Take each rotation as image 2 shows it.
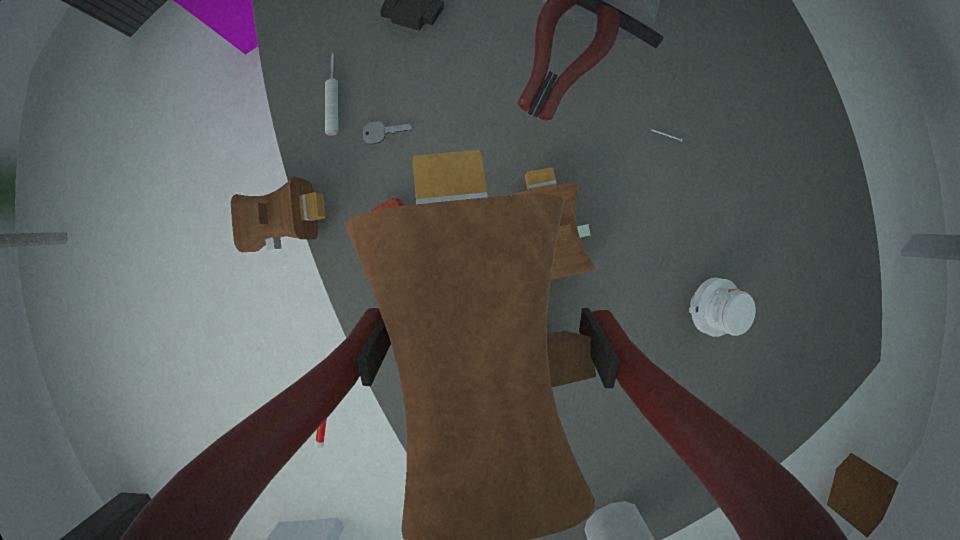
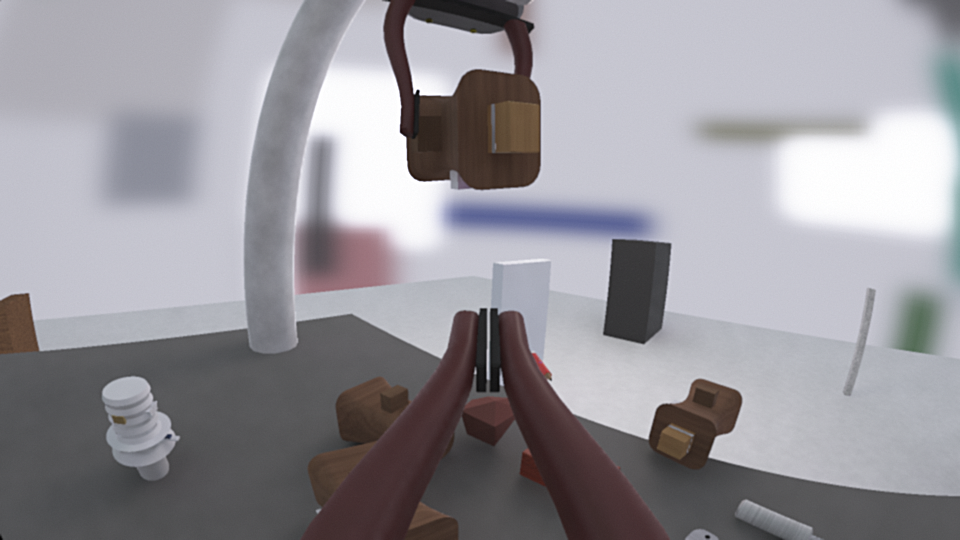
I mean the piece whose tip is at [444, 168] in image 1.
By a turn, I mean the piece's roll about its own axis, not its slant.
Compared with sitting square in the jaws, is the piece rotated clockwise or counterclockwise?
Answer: Counterclockwise
